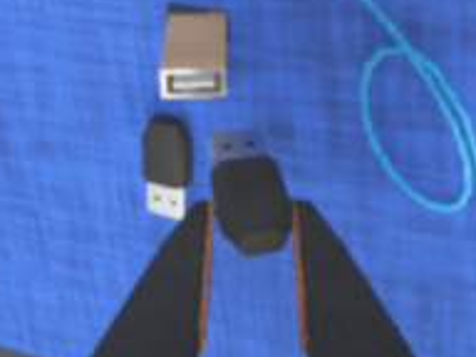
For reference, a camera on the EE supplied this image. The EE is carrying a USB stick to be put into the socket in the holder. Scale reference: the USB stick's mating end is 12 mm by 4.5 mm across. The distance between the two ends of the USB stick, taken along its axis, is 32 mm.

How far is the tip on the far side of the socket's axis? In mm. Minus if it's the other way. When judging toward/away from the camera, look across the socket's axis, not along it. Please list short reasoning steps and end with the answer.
Tip at (234, 138), socket at (193, 83)
Gap along the axis ≈ 3.9 mm
Pushed straight in, it lands at (234, 127)
Its miss has a component of 43.9 px further from the camera
Scale that way ≈ 3.67 px/mm
Offset = 43.9 / 3.67 = 12.0 mm
So: 12.0
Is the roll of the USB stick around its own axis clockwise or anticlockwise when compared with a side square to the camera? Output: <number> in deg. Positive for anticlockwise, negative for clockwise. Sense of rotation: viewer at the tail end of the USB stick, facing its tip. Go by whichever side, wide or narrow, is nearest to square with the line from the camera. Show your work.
Across its tip, its midline runs from (208, 141) to (259, 134)
Square to the camera, that would run from (209, 145) to (258, 130)
So it's rolled about 12° clockwise
So: -12
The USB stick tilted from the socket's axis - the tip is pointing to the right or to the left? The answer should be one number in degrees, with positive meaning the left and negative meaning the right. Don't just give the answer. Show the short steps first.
Tip at (234, 138)
30 mm back along its center line: (261, 235)
If it were straight, that would be at (236, 236)
The difference has a component of 24.5 px to the right
At about 5.21 px/mm, that's 24.5 / 5.21 = 4.7 mm
Its tail end leans asin(4.7 / 30) = 9° that way, so its tip points to the left
So: 9
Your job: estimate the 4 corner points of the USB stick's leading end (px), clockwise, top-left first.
(208, 133), (259, 126), (259, 142), (208, 149)
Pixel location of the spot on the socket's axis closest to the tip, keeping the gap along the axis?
(192, 93)
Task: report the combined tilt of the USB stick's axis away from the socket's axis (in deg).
9
